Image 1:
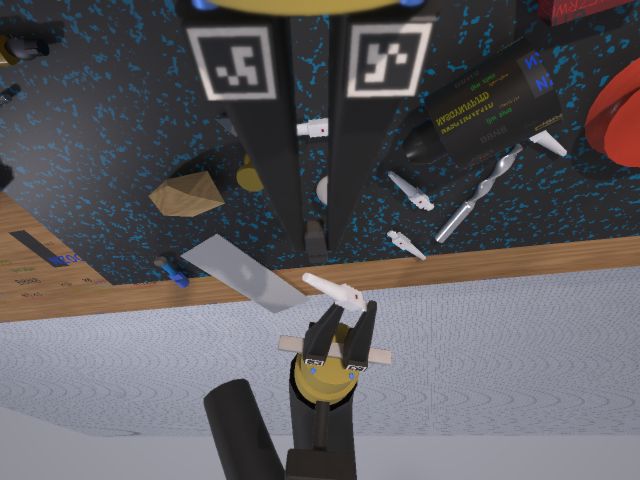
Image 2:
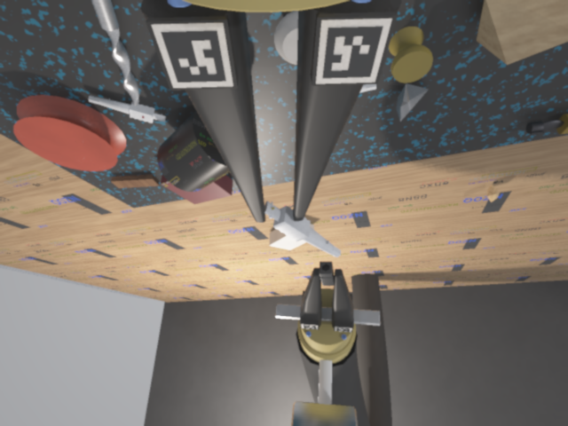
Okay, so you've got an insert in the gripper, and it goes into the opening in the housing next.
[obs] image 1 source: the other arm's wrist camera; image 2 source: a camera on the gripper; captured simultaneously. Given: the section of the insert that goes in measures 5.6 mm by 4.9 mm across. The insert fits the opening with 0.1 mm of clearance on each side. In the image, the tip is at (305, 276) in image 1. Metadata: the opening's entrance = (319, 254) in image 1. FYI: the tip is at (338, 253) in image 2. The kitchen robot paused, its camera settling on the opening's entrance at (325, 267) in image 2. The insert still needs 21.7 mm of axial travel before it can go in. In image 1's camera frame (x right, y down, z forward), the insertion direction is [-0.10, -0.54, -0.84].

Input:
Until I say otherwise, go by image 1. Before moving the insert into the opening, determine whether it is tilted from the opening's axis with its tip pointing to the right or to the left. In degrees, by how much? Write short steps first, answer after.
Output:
Tip at (305, 276)
50 mm back along its center line: (356, 301)
If it were straight, that would be at (315, 310)
The difference has a component of 41.4 px to the right
At about 1.53 px/mm, that's 41.4 / 1.53 = 27.1 mm
Its back end leans asin(27.1 / 50) = 33° that way, so its tip points to the left
Answer: left, 33°
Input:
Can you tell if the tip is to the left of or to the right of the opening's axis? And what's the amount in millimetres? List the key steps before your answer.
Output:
Tip at (305, 276), opening at (319, 254)
Gap along the axis ≈ 21.7 mm
Pushed straight in, it lands at (299, 256)
Its miss has a component of 19.3 px to the left
Scale that way ≈ 2.05 px/mm
Offset = 19.3 / 2.05 = 9.4 mm
Answer: left, 9.4 mm
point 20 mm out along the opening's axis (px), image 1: (322, 273)
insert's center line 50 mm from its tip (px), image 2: (281, 216)
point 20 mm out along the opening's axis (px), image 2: (322, 254)
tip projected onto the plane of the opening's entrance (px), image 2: (339, 268)
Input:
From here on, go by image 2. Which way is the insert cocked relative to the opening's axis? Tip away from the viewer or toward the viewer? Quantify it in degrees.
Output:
toward, 8°
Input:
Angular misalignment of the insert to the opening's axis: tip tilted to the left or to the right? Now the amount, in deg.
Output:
right, 32°
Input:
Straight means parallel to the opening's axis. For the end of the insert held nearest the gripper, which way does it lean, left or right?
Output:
left
